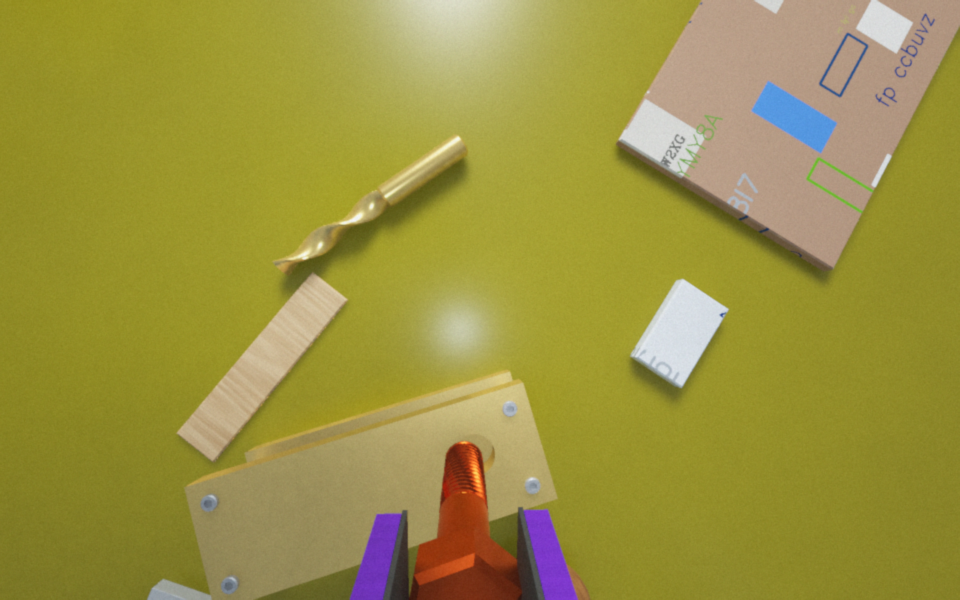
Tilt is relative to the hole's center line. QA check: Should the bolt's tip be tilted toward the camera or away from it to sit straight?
The tip should be tilted 8° away from the camera.
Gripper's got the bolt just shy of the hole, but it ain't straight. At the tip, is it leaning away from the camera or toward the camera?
Toward
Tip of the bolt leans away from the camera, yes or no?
No
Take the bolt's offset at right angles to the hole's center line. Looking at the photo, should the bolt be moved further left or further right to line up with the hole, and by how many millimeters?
Further right, 2.8 mm
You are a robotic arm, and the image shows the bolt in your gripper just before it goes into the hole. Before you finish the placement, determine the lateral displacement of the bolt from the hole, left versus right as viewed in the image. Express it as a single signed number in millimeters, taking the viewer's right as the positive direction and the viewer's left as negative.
-2.8 mm
